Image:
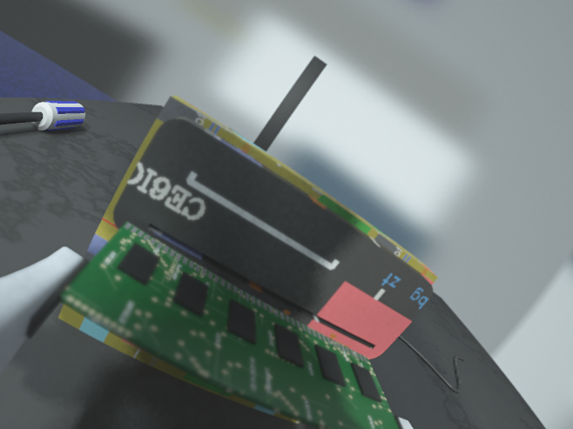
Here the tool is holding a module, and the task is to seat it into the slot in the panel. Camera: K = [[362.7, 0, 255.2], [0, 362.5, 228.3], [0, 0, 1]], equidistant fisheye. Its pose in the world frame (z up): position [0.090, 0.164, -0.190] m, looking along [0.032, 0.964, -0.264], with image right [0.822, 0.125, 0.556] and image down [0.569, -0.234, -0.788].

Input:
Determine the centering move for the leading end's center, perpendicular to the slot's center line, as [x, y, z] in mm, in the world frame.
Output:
[5.8, 1.4, 1.7]

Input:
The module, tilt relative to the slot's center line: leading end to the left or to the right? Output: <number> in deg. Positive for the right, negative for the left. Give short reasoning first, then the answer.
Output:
Leading end at (258,301)
30 mm back along its center line: (263,370)
If it were straight, that would be at (270,374)
The difference has a component of 5.7 px to the left
At about 4.56 px/mm, that's 5.7 / 4.56 = 1.3 mm
Its tail end leans asin(1.3 / 30) = 2° that way, so its leading end points to the right
Final answer: 2

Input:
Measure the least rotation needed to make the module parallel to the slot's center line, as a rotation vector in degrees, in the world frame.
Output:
[0, 0, 4]

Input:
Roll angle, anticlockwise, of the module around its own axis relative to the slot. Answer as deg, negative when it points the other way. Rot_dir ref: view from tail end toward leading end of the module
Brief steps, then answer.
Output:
Across its leading end, its midline runs from (132,227) to (361,356)
Matched to the slot, that would run from (132,227) to (361,356)
So it's rolled about 0°
Final answer: 0

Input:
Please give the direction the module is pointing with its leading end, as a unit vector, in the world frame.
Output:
[-0.18, 0.98, 0.00]

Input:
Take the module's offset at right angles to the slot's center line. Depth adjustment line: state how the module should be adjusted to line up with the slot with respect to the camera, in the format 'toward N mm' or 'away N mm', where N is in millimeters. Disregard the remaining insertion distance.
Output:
away 2.9 mm

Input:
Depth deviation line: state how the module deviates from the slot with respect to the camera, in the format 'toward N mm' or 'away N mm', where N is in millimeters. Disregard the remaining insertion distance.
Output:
toward 2.9 mm

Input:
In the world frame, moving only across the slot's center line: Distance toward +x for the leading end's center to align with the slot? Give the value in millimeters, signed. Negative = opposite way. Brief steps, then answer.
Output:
Move to the right ≈ 5.5 mm, along [0.70, 0.17, 0.70]
Move further from the camera ≈ 2.9 mm, along [0.68, 0.17, -0.72]
x: 5.5 × 0.7 + 2.9 × 0.68 = 5.8 mm
Final answer: 5.8

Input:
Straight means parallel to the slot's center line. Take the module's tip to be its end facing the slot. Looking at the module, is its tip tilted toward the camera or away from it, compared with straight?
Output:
away

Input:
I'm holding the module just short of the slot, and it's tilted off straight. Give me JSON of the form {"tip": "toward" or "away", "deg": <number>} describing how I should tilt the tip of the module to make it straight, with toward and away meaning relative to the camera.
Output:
{"tip": "toward", "deg": 3}
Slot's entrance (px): (276,297)
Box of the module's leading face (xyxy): [131, 225, 363, 358]
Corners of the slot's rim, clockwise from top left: (155,226), (372,343), (369,347), (152,231)
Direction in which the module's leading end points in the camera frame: [-0.03, -0.33, 0.94]
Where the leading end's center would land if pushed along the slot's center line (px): (257,292)
